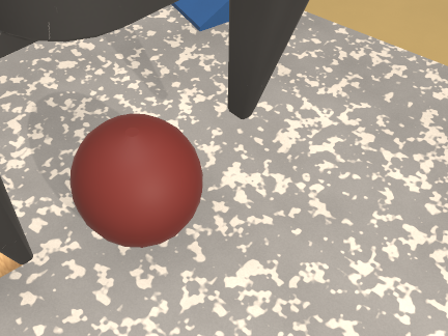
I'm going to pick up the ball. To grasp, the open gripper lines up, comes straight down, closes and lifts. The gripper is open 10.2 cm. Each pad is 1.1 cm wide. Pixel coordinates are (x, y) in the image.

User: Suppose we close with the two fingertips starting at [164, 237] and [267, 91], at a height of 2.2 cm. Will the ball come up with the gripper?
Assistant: No
